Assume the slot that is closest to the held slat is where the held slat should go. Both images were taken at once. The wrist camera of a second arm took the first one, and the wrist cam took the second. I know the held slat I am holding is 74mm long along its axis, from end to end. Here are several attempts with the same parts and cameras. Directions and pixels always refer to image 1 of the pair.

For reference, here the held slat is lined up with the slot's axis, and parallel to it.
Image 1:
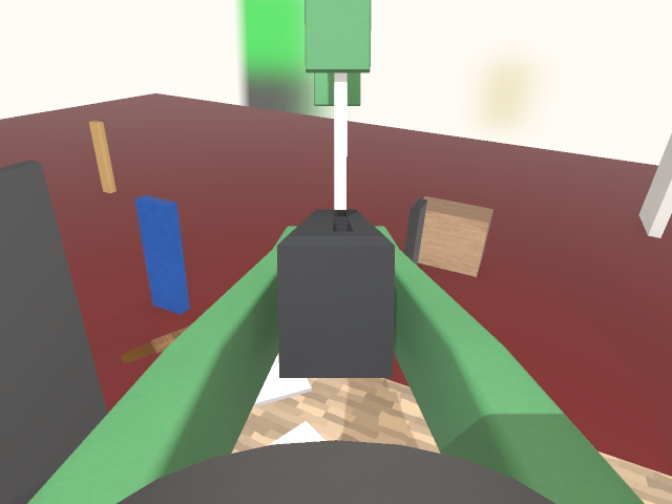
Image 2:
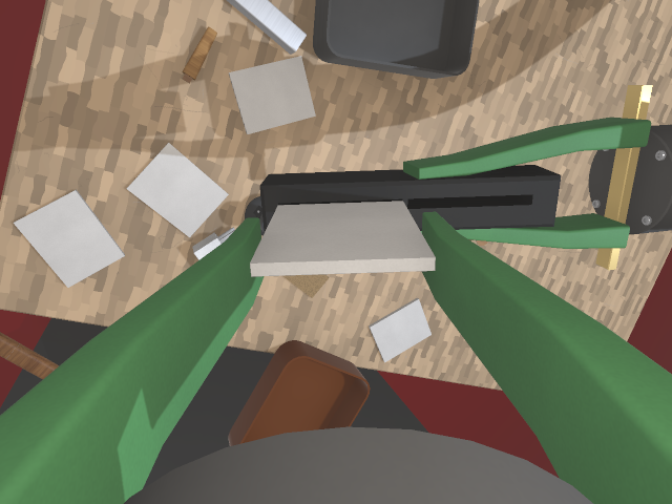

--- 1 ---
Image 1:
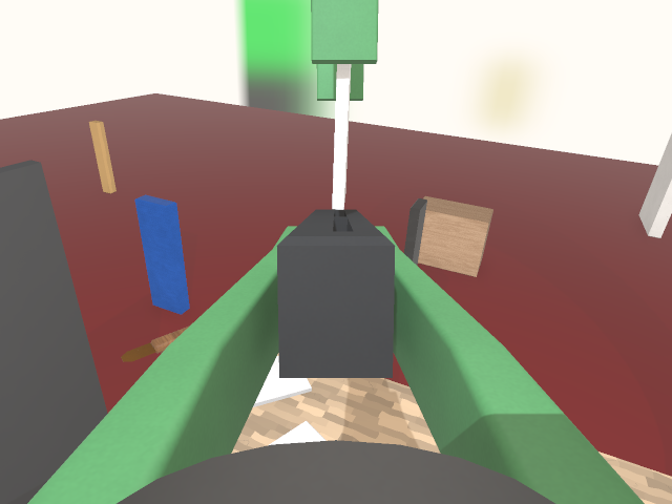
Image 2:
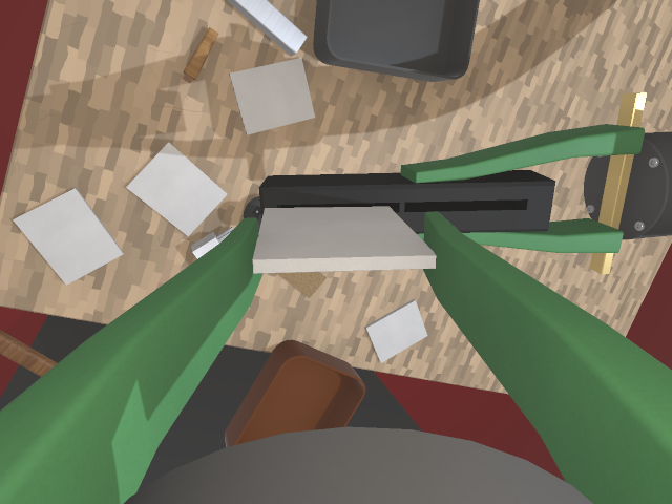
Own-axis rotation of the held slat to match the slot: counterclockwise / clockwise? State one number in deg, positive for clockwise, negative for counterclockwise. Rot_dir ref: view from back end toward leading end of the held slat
-2
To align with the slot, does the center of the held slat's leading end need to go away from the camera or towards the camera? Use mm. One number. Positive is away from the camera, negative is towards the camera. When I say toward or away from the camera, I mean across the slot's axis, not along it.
-5.1
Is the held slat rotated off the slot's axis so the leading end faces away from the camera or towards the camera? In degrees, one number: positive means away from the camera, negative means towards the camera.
+6
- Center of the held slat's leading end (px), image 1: (339, 200)
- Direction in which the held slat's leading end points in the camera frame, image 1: [-0.04, 0.97, 0.24]

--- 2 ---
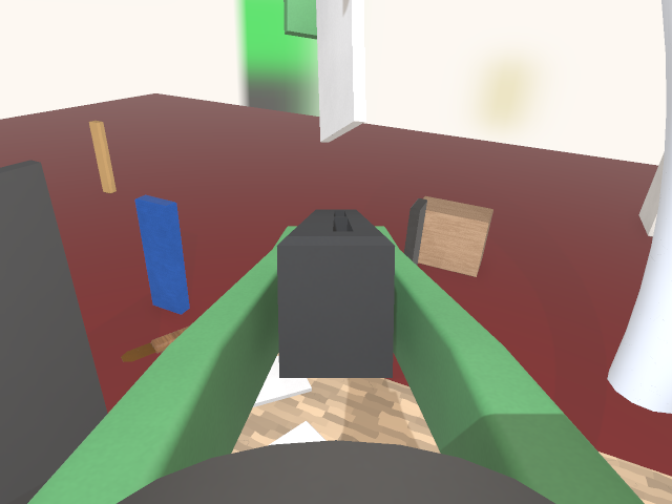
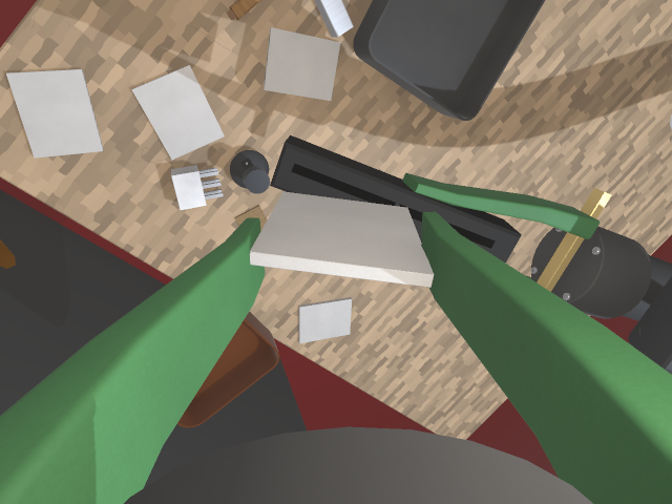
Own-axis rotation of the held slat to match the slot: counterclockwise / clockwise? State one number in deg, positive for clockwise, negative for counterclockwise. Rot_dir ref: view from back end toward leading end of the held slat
+14
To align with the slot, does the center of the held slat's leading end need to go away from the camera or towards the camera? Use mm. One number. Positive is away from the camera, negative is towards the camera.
+0.1
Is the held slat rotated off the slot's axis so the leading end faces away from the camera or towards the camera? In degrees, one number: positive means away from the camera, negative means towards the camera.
-1
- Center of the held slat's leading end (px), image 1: (340, 133)
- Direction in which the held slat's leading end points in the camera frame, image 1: [0.03, 0.99, 0.12]

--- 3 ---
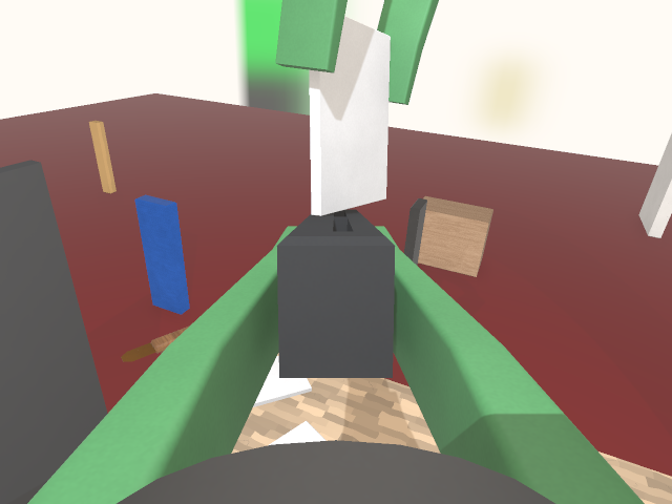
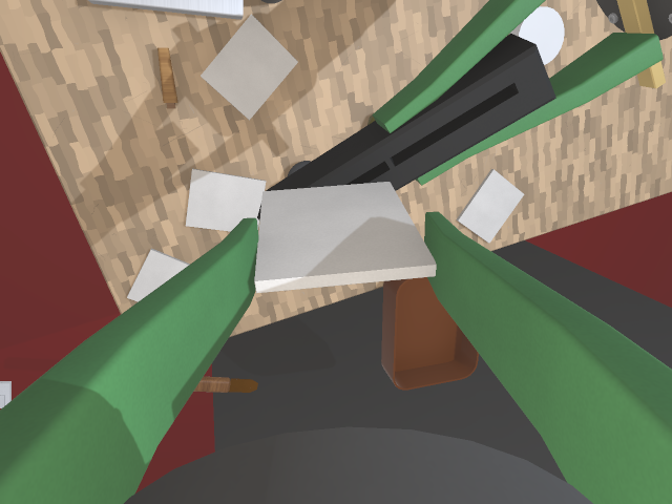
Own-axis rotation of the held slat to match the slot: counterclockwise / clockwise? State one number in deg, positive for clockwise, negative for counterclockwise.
-31
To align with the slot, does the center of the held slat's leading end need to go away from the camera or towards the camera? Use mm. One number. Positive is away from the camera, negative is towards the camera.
+0.1
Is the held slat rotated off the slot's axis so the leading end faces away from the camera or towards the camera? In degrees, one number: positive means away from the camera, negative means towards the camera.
+6
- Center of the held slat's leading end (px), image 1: (353, 206)
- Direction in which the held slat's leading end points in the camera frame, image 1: [0.00, 0.97, 0.25]
